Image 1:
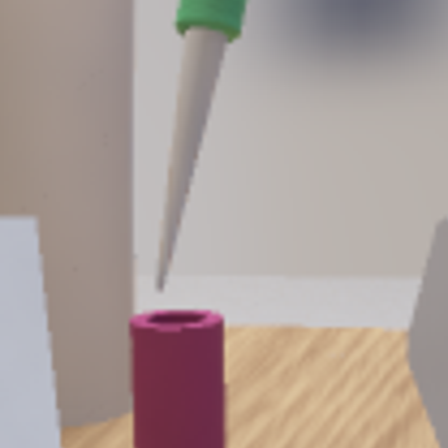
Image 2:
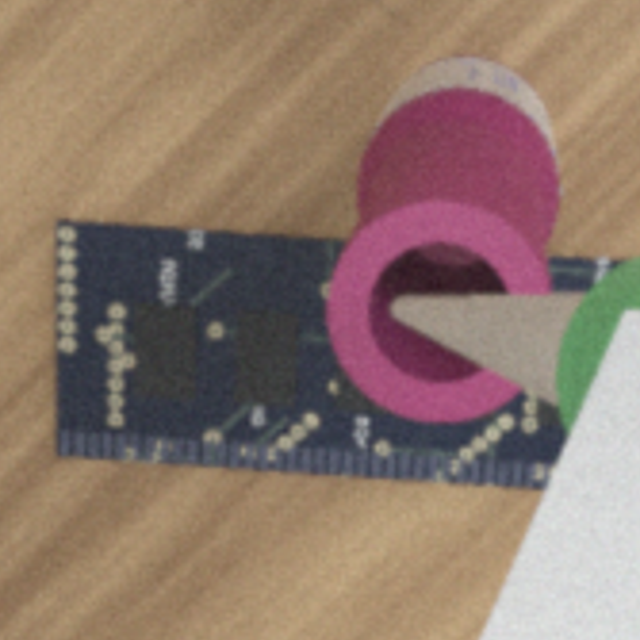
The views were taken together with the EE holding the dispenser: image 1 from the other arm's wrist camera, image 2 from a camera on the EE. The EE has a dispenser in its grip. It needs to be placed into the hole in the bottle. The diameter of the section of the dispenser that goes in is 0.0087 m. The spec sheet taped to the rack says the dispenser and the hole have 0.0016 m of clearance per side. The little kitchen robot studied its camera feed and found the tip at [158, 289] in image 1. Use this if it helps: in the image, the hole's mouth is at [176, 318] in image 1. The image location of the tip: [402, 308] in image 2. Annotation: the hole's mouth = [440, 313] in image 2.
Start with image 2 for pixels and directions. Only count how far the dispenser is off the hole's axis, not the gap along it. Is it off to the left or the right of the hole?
left
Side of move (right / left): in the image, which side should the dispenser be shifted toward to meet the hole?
Right
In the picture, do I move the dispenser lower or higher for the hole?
Move it lower in the picture.
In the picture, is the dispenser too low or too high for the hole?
It's too high in the picture.
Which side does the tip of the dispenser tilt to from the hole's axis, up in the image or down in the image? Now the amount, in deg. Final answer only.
down, 7.6 deg
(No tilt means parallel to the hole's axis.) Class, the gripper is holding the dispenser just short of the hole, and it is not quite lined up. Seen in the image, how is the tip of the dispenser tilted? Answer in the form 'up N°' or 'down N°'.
down 7.6°
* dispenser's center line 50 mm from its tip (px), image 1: [205, 43]
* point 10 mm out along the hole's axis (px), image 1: [174, 268]
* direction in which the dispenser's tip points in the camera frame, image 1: [-0.19, 0.98, -0.03]
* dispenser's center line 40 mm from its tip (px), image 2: [586, 353]
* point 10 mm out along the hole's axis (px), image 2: [435, 341]
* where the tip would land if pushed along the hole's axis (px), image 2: [406, 293]
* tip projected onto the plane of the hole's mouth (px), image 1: [159, 319]
